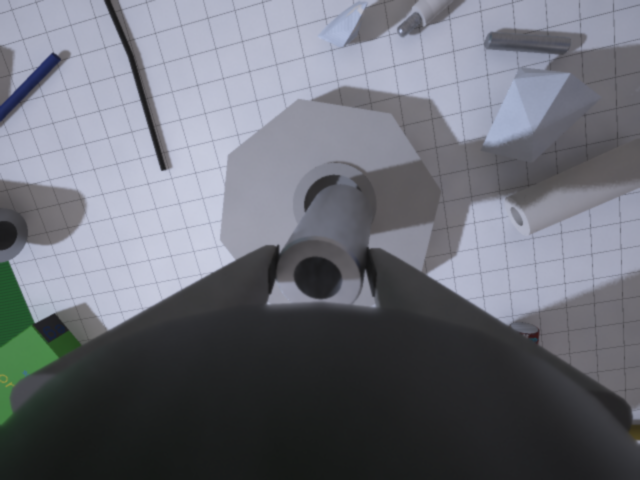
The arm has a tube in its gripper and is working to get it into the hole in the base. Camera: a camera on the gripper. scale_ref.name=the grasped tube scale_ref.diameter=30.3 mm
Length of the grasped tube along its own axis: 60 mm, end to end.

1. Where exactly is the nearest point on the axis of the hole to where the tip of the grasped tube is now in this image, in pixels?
(333, 207)

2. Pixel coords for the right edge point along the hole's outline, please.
(364, 206)

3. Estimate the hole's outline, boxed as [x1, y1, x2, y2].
[304, 174, 364, 235]

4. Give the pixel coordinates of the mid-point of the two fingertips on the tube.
(322, 256)

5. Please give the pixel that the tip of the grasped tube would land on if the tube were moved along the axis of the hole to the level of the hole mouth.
(341, 212)

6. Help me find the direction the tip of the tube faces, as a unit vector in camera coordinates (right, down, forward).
[0.18, -0.42, 0.89]

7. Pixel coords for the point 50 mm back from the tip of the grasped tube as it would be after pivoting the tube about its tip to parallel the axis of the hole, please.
(338, 237)

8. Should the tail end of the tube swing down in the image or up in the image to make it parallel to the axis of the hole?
Up

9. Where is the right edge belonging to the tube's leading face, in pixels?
(372, 216)

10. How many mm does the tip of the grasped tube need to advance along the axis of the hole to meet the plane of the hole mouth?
Unclear from nearly end-on: about 2 to 20 mm. A look from the side would settle it.

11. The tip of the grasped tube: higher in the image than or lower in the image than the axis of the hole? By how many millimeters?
Lower, 4 mm

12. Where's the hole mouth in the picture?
(334, 205)

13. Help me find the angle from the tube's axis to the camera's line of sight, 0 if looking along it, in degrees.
22°

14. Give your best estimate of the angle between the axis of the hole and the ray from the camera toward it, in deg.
8°

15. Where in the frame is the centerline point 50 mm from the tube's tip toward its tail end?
(322, 264)

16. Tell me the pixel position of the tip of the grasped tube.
(341, 214)
